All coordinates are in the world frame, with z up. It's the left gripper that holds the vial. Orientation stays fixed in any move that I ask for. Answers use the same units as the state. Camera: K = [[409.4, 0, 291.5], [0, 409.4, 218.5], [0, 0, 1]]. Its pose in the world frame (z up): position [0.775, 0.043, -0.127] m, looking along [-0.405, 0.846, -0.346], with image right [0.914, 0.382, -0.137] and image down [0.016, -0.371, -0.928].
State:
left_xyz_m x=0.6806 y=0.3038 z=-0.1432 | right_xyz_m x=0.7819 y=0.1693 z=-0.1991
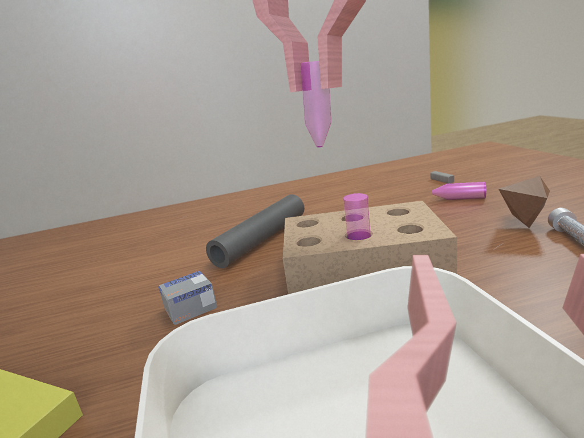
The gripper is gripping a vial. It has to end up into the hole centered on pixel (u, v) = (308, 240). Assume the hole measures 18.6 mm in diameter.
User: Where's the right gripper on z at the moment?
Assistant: -0.1991 m
